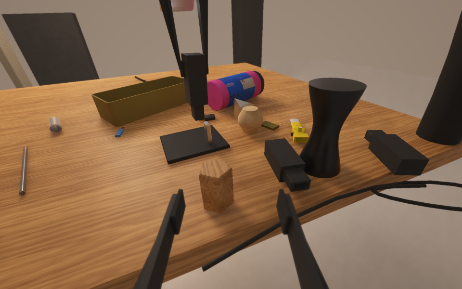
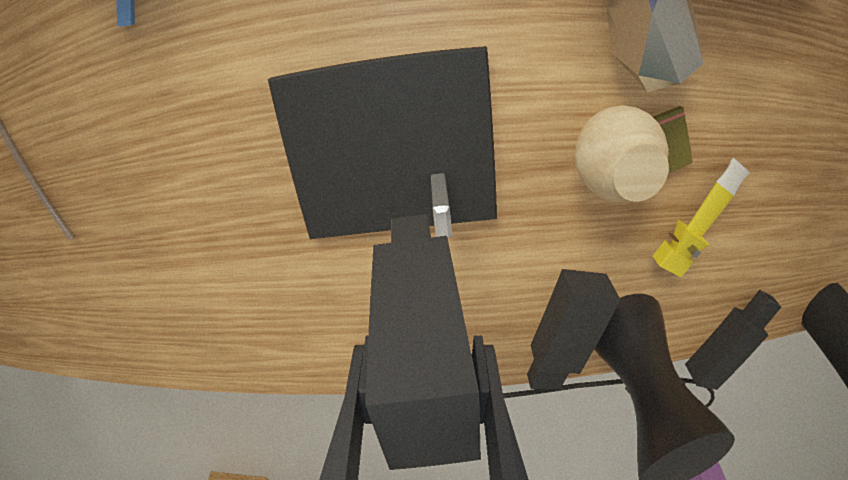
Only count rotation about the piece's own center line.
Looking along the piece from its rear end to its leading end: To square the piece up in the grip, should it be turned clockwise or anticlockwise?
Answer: Clockwise
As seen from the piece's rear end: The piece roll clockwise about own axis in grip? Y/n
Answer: No
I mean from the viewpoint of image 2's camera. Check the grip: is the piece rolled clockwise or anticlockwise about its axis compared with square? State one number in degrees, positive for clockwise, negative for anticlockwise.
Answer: -6
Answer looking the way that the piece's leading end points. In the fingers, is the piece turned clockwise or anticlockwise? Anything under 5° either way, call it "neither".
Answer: Anticlockwise
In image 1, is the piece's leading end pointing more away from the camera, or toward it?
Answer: Away
